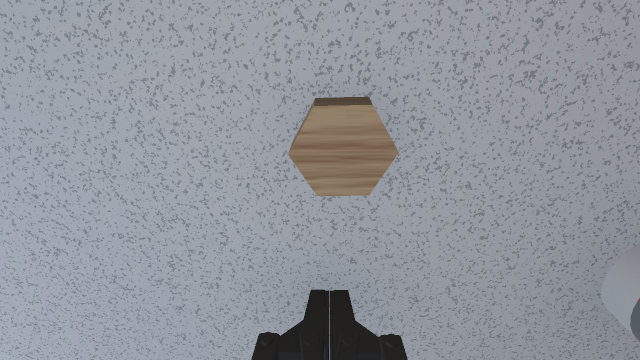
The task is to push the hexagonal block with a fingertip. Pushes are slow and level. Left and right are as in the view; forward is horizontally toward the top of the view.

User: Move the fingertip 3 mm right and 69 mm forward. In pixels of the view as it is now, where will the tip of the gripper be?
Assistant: (341, 159)

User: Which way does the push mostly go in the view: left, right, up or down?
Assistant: up

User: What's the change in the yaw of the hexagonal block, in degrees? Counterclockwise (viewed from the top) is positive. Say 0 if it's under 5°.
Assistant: 0

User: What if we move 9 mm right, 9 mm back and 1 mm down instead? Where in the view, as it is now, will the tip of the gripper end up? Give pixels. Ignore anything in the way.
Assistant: (349, 318)
